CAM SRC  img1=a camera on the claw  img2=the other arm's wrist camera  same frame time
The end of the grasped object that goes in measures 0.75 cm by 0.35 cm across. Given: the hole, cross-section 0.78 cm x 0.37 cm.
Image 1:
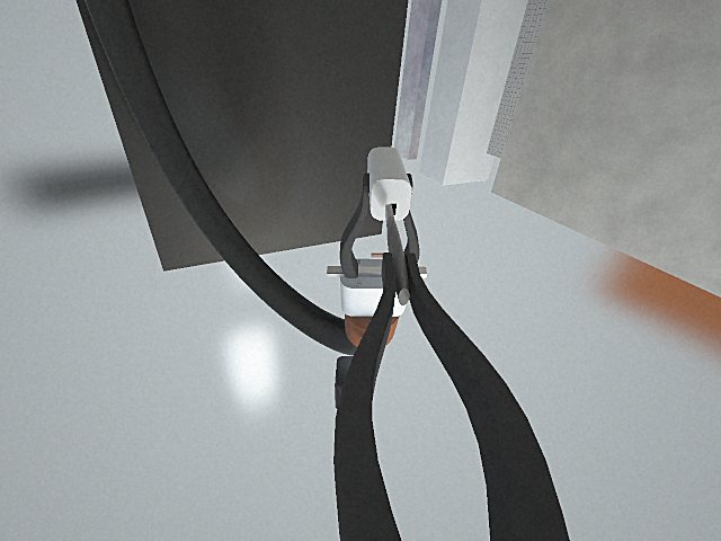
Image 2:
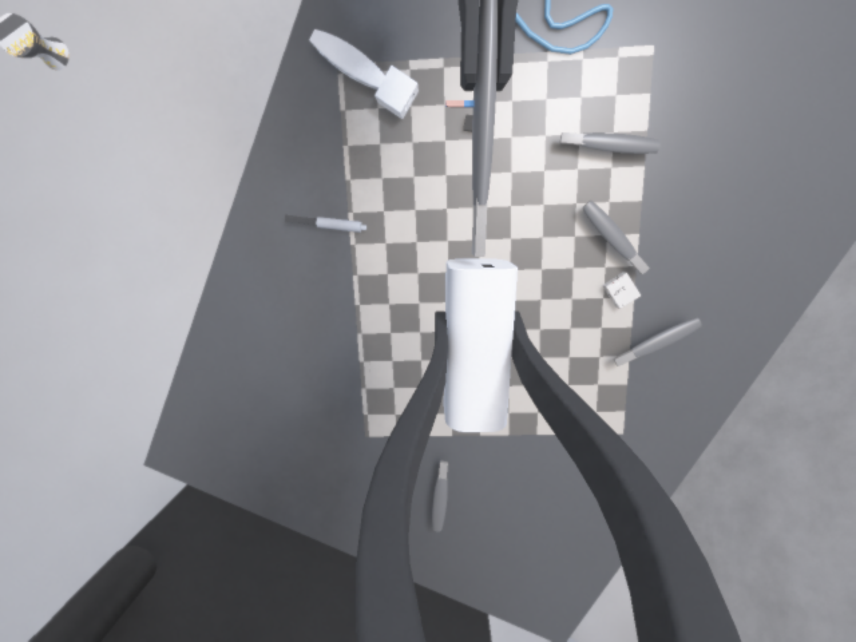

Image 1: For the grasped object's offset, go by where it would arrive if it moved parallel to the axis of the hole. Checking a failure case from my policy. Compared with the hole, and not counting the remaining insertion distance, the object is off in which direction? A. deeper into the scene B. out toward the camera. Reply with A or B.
B

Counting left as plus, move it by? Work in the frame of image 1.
-2.9 mm

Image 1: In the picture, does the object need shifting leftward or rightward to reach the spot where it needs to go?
It needs shifting rightward.

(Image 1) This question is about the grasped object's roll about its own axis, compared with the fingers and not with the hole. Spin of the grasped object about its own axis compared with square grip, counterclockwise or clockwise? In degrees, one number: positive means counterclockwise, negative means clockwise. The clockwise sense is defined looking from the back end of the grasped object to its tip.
2
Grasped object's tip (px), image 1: (388, 209)
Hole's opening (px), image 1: (393, 209)
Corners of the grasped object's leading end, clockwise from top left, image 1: (385, 204), (391, 203), (390, 215), (385, 215)
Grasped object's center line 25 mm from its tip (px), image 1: (392, 231)
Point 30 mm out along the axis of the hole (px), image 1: (398, 234)
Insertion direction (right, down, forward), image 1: [0.00, -0.59, 0.80]
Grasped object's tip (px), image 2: (478, 255)
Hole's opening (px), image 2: (487, 265)
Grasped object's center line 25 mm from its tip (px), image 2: (481, 179)
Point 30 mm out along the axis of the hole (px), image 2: (492, 174)
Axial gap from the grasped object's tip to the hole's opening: 3.5 mm
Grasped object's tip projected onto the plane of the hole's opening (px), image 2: (477, 265)
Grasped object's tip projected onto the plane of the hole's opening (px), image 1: (387, 207)
